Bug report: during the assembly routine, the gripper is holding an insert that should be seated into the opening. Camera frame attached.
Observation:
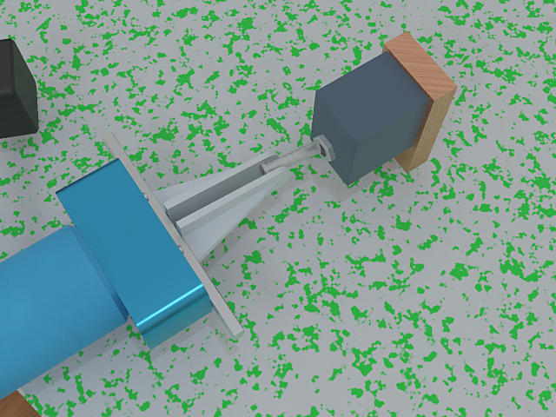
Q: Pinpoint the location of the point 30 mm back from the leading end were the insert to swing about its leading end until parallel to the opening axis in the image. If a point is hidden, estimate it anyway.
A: (271, 174)

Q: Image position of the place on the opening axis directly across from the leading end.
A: (320, 150)

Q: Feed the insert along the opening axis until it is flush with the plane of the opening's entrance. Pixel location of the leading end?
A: (318, 146)

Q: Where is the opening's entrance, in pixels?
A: (321, 150)

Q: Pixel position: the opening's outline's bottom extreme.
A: (325, 157)

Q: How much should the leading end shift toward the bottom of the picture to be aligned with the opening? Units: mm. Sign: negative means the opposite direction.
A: 2

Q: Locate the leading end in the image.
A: (317, 146)

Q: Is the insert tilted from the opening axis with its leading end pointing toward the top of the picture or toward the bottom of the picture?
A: down

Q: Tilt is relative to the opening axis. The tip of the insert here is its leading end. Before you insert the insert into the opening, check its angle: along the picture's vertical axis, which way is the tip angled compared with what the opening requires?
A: Down

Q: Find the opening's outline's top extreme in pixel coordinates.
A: (317, 143)

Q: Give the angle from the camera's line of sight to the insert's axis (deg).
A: 70°

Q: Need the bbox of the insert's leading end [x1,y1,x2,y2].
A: [314, 140, 321, 152]

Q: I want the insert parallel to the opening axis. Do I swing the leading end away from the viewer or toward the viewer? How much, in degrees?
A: toward, 1°
